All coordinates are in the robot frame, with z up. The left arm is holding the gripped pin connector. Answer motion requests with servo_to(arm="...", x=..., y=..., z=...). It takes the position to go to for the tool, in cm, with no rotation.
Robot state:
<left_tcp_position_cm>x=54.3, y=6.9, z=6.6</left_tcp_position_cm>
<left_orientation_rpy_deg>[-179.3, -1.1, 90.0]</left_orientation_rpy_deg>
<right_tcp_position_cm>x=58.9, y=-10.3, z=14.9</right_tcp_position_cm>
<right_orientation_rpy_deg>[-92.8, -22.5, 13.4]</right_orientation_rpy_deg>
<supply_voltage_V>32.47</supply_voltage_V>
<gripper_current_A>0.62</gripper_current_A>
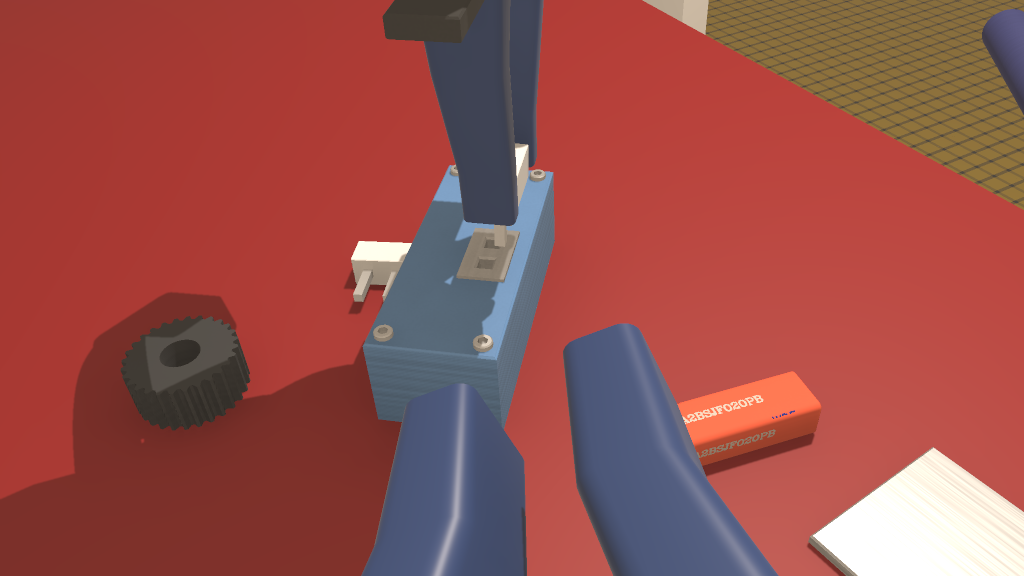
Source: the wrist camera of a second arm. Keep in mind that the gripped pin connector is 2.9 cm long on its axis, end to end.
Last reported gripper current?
0.62 A
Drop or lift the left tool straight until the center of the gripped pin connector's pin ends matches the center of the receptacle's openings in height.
servo_to(arm="left", x=54.3, y=6.9, z=5.6)
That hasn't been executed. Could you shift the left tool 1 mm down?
servo_to(arm="left", x=54.3, y=6.9, z=6.5)
